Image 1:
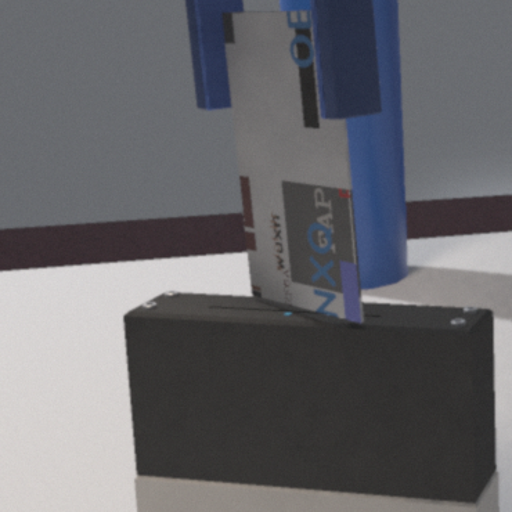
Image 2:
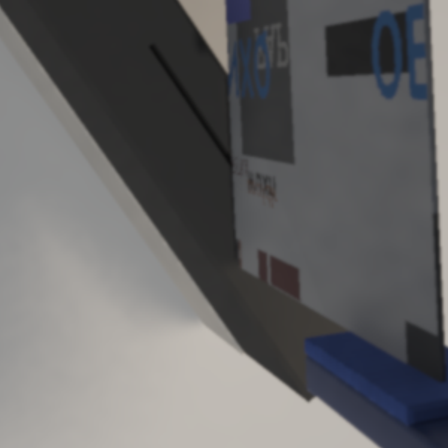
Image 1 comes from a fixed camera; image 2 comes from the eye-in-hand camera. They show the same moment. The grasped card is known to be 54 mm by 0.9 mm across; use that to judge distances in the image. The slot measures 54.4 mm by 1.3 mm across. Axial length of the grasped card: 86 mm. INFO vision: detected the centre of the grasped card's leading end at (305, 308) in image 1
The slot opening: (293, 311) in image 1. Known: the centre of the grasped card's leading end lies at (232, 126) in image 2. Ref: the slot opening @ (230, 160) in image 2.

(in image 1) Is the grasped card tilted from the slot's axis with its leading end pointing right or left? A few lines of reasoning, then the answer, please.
Leading end at (305, 308)
50 mm back along its center line: (288, 139)
If it were straight, that would be at (296, 139)
The difference has a component of 7.7 px left
At about 3.62 px/mm, that's 7.7 / 3.62 = 2.1 mm
Its back end leans asin(2.1 / 50) = 2° that way, so its leading end points right
Answer: Right

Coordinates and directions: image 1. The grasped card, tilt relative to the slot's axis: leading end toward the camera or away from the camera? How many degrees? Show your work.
If it were straight, the grasped card would be seen about 74° from end-on
It's seen about 75° from end-on
Its back end leans 75 - 74 = 1° away from the camera, so its leading end points toward the camera
Answer: Toward, 1°

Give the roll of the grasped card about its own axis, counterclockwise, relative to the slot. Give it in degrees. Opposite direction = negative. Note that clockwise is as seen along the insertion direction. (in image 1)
-31

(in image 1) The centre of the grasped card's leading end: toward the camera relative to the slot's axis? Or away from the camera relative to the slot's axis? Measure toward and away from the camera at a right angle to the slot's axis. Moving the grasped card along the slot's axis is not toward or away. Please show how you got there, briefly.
Image 1: leading end at (305, 308), slot at (293, 311)
Image 2: leading end at (232, 126), slot at (230, 160)
Let g be the gap along the axis, d the offset away from image 1's camera, and s the offset to the right in image 1
s ≈ 3.5 mm
In image 1 it looks 0.6 mm out along the axis: 0.96 g + 0.28 d = 0.6
In image 2 it looks -6.6 mm across the axis (down is positive): 0.9 d - 0.44 s = -6.6
Solving: g = 2.3 mm, d = -5.6 mm
Answer: Toward

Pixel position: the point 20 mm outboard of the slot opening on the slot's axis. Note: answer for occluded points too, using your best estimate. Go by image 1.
(289, 245)

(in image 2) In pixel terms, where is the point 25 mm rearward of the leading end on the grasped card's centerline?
(271, 131)

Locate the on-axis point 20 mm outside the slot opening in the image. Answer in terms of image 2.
(257, 162)

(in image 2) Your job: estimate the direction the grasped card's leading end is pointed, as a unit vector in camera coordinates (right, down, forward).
[-0.40, 0.01, 0.92]

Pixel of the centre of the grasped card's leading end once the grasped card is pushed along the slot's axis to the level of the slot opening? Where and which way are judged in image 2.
(229, 127)

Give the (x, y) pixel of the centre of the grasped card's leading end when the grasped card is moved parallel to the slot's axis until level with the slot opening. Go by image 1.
(305, 316)

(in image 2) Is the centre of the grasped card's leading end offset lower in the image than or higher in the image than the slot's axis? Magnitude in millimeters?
Higher, 6.6 mm
